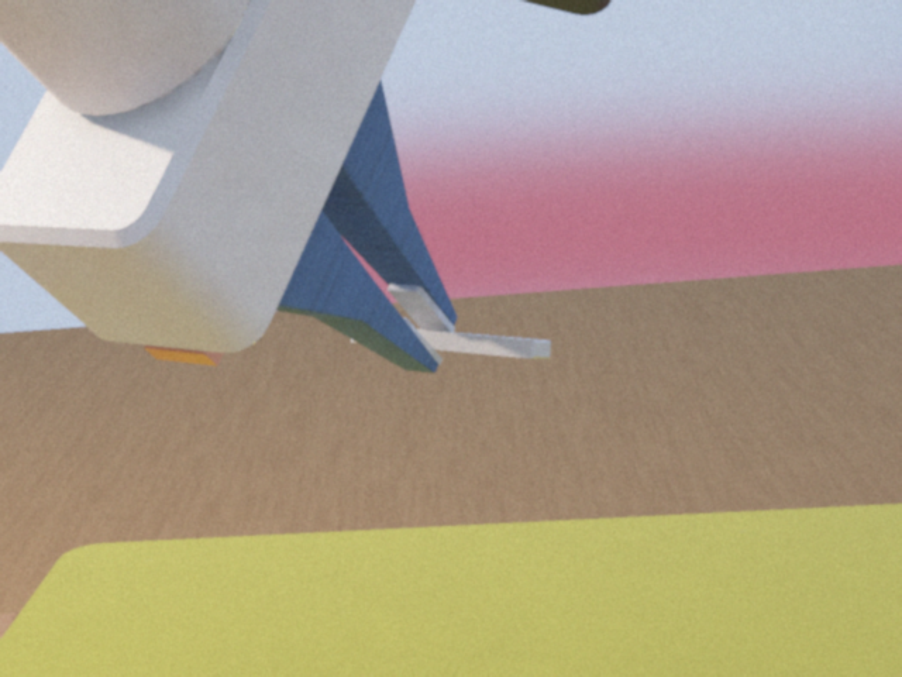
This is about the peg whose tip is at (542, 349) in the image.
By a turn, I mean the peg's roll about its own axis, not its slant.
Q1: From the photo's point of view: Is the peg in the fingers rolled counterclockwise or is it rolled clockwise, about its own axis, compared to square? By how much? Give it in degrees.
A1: 31 deg counterclockwise
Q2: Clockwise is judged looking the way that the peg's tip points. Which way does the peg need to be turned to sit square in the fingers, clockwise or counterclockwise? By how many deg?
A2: 31 deg counterclockwise
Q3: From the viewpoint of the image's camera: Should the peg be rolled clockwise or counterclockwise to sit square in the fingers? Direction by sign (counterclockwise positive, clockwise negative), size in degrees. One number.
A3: -31
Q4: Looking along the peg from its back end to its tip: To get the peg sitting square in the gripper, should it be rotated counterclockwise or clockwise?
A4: Counterclockwise
